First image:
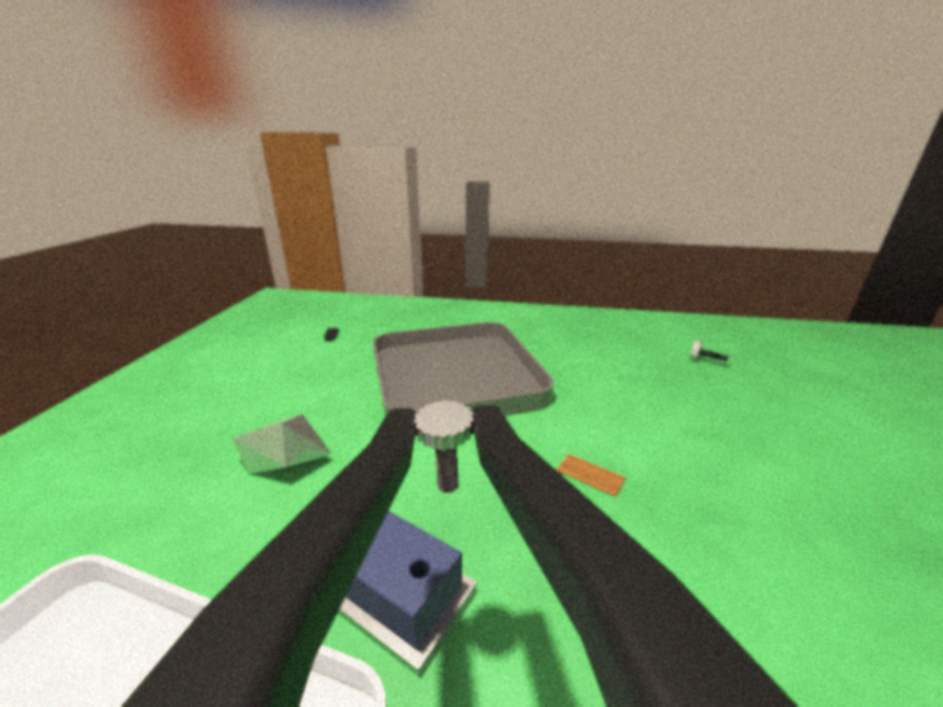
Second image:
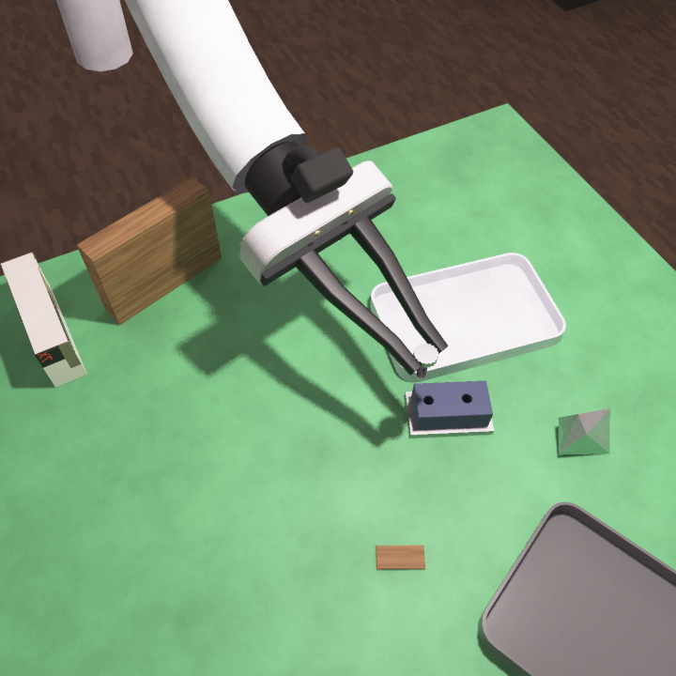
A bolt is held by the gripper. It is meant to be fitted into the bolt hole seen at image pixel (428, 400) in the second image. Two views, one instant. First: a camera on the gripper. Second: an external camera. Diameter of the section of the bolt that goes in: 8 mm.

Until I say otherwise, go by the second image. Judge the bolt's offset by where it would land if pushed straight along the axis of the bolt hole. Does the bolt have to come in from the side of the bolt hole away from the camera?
No
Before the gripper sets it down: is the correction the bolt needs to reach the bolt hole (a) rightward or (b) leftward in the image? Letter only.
a
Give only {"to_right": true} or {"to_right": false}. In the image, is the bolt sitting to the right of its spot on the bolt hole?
{"to_right": false}
